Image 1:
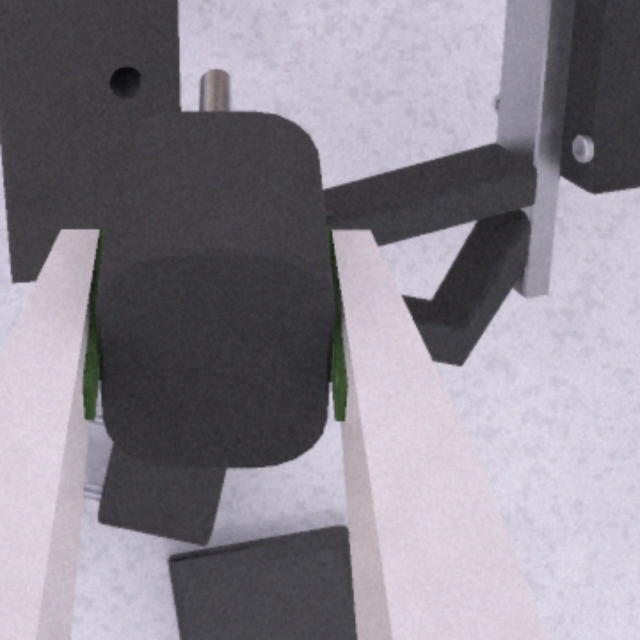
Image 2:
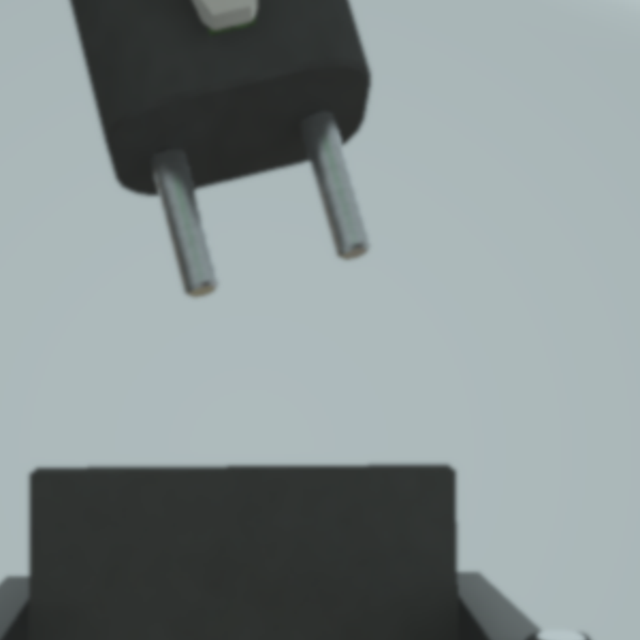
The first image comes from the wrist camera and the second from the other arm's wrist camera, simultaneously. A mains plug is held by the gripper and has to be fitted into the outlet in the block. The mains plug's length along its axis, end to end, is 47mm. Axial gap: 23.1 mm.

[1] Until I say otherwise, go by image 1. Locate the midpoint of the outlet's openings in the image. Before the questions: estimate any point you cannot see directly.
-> (128, 141)

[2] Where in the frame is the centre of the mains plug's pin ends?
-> (215, 140)

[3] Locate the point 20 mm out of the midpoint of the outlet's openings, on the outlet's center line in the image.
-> (140, 187)

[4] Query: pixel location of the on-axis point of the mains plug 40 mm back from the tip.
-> (215, 329)

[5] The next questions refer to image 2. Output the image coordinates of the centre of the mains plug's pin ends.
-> (278, 272)

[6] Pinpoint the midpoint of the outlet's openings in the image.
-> (221, 467)

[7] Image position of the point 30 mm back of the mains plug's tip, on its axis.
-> (218, 52)

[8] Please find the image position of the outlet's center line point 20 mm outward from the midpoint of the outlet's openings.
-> (220, 313)

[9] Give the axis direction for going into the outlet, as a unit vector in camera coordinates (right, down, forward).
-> [0.01, 1.00, -0.05]

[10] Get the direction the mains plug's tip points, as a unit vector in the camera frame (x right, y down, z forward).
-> [0.25, 0.95, -0.19]

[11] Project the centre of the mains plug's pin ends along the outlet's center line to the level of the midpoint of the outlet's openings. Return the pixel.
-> (280, 464)

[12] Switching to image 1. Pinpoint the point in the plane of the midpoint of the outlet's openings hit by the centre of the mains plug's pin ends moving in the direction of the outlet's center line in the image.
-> (195, 92)

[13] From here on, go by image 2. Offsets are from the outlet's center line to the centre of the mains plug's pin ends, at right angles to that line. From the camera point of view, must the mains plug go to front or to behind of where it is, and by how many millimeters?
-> To behind, 10.5 mm

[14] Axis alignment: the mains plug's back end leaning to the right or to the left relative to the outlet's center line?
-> left

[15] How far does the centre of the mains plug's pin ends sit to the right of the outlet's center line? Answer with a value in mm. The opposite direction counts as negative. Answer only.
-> 7.4

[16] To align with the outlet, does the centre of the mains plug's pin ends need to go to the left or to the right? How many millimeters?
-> left, 7.4 mm

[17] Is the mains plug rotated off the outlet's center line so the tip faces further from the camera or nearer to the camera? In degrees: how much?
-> nearer, 8°

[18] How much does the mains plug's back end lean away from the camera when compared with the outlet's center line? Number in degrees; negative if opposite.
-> 8

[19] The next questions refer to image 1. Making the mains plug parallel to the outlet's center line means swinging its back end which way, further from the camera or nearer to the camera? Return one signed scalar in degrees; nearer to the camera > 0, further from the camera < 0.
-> 11
